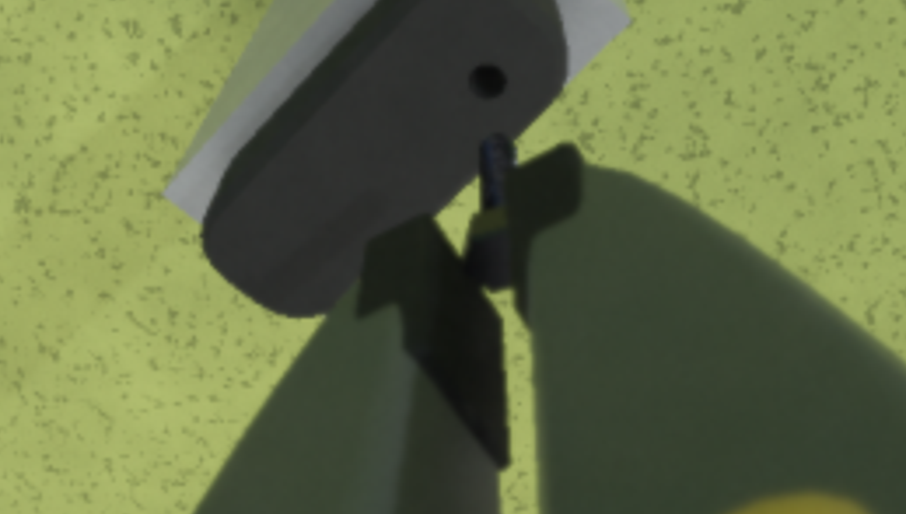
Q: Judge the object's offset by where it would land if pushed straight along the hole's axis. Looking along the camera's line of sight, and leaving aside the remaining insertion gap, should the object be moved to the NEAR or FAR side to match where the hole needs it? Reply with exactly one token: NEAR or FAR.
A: NEAR

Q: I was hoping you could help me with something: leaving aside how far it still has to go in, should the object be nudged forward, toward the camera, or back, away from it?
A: forward

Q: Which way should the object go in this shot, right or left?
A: It should go left.
